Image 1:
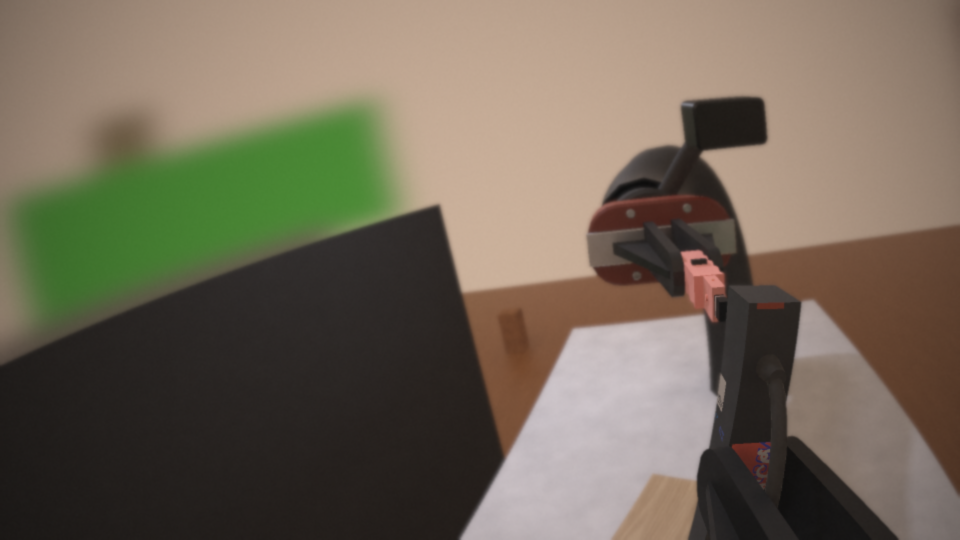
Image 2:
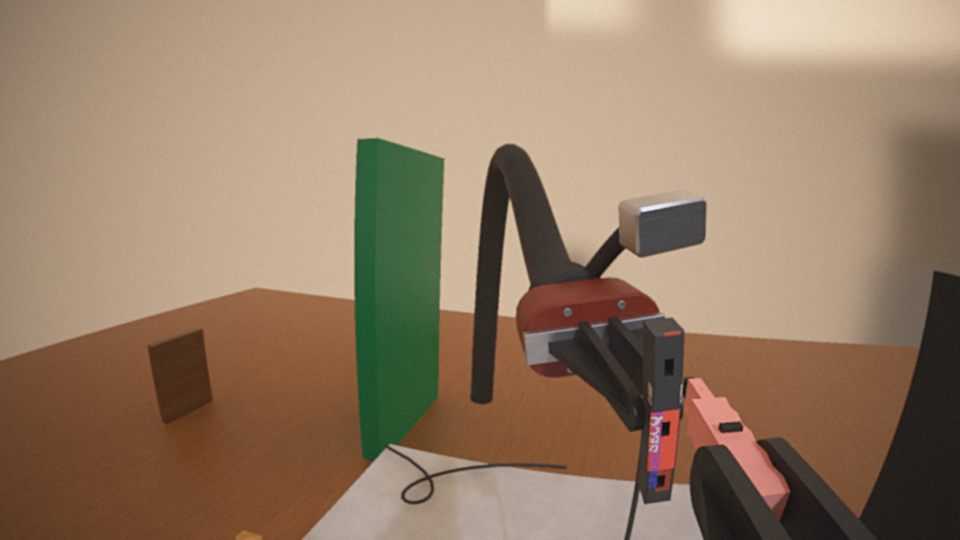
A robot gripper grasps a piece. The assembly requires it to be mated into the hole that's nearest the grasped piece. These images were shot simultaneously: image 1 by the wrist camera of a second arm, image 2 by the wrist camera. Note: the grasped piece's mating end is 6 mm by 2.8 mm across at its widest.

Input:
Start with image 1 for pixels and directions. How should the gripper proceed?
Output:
Tilt the piece's tail end 2° to the left, pivoting on its tip. Roll it 5° anticlockwise, as seen from its tail end. Move the piece 0.9 mm to the right and 1.7 mm toward the bottom of the picture. Then guide it straight in.
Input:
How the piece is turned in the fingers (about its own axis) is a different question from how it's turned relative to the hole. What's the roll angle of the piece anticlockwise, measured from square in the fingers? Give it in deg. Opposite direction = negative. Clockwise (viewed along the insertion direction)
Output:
0
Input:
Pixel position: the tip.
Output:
(724, 311)
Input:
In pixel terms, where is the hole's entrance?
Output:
(745, 340)
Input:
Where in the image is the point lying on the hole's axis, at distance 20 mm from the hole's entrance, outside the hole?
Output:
(724, 316)
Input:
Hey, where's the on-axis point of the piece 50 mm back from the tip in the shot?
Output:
(694, 271)
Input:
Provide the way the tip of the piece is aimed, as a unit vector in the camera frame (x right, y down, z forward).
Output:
[-0.30, 0.24, -0.92]
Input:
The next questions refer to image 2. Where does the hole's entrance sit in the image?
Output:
(669, 367)
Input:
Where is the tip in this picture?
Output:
(686, 385)
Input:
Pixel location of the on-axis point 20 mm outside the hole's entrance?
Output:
(685, 392)
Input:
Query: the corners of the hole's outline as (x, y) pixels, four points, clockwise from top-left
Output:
(664, 359), (674, 358), (673, 375), (664, 376)
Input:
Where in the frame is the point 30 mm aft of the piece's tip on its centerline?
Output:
(715, 431)
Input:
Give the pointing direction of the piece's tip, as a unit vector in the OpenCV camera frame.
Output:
[0.16, -0.19, 0.97]
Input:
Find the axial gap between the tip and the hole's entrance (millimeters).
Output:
18.3 mm
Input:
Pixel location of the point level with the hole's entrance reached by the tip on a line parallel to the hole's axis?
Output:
(671, 362)
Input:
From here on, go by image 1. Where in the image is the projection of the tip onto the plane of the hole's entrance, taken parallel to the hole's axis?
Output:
(743, 333)
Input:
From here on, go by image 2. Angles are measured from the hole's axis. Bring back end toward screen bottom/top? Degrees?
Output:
Toward screen bottom, 2°
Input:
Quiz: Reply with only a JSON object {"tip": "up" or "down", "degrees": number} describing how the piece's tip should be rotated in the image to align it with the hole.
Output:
{"tip": "up", "degrees": 2}
